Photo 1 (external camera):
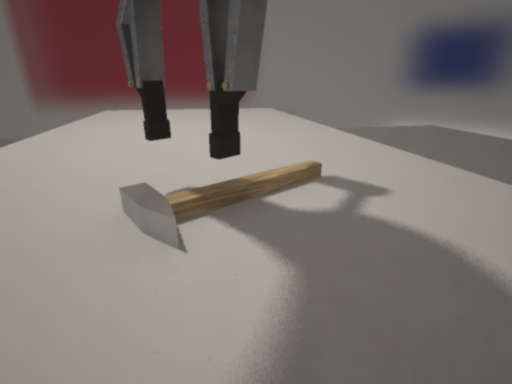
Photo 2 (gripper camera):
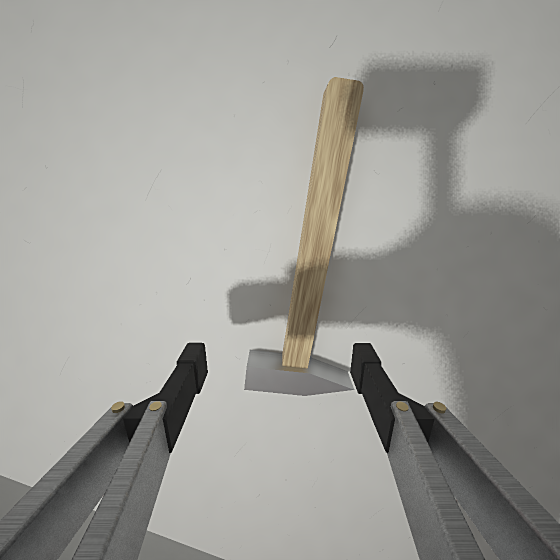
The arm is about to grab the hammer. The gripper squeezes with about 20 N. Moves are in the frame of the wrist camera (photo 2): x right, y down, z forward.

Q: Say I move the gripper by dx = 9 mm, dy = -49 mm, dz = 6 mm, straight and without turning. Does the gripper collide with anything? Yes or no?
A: No

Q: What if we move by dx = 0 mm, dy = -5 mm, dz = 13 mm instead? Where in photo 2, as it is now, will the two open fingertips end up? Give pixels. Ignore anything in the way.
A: [212, 345] and [345, 345]

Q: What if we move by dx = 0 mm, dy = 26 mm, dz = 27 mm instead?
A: [217, 385] and [341, 385]
